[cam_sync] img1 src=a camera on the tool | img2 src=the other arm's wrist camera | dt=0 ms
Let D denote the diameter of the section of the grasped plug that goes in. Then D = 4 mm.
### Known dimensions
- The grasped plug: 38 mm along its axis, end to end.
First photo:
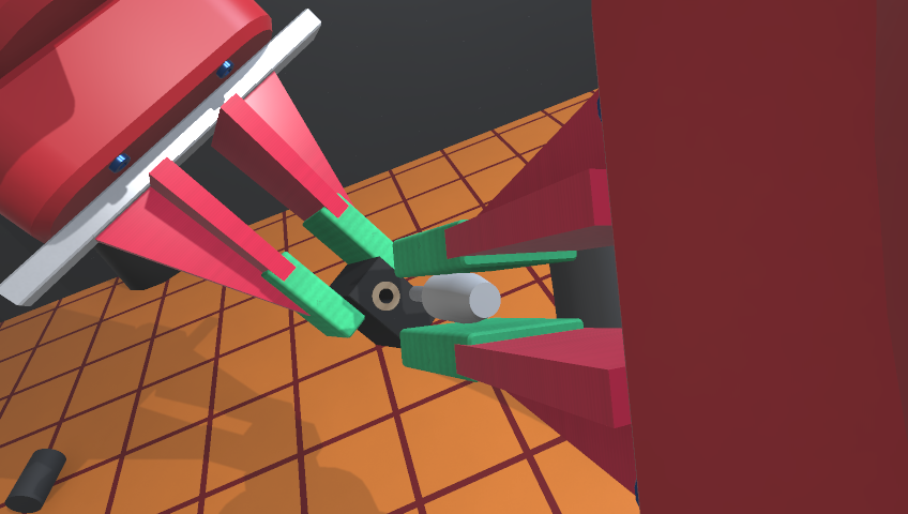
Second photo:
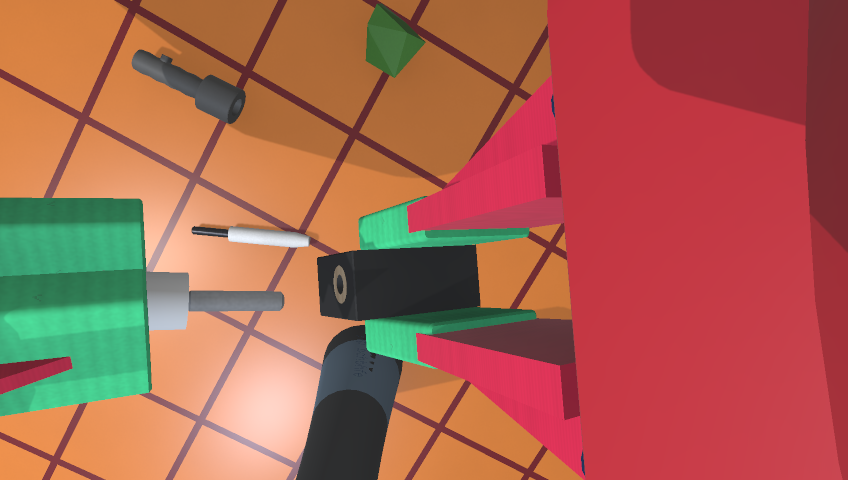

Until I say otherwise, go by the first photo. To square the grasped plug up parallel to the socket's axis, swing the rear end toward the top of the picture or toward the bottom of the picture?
up
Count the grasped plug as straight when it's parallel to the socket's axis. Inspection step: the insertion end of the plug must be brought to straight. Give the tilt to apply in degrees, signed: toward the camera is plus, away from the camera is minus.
4°
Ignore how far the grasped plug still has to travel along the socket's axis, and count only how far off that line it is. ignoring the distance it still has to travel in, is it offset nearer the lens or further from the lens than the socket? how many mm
further from the lens, 3.6 mm
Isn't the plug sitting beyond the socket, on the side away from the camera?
Yes
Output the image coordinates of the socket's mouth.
[386, 296]
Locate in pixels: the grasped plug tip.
[415, 293]
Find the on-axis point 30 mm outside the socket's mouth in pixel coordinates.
[434, 292]
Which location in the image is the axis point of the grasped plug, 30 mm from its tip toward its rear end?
[466, 298]
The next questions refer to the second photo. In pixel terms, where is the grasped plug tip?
[282, 301]
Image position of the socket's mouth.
[340, 284]
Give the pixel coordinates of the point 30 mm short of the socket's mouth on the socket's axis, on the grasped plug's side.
[184, 297]
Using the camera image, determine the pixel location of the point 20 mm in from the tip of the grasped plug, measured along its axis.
[174, 300]
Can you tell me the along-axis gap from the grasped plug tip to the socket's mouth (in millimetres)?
11.7 mm
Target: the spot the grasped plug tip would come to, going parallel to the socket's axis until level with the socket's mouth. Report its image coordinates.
[337, 296]
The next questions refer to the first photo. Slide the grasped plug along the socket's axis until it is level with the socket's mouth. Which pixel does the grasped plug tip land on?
[398, 294]
